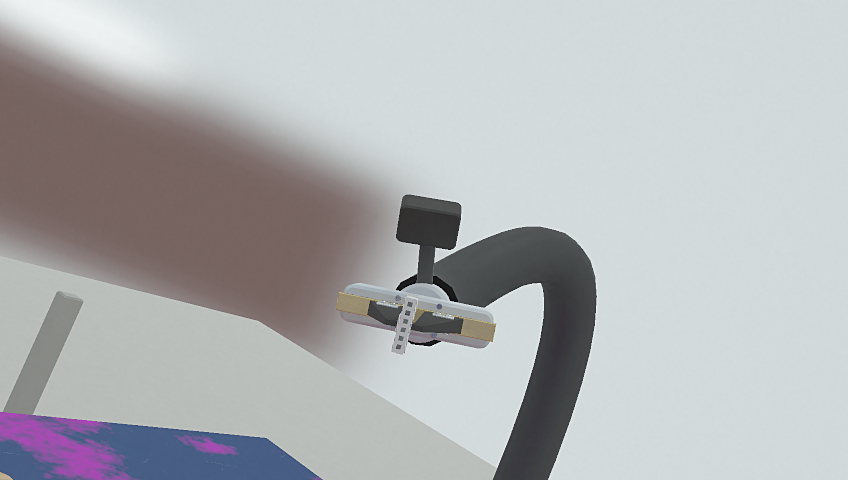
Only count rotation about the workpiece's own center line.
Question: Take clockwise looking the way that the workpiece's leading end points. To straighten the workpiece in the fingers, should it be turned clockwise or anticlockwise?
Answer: Clockwise

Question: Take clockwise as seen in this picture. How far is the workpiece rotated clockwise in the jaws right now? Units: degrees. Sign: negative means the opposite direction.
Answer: 4

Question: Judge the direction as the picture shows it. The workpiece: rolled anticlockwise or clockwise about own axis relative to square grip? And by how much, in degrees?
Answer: 4 degrees clockwise

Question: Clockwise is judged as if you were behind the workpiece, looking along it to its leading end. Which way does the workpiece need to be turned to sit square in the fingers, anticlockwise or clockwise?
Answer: Clockwise
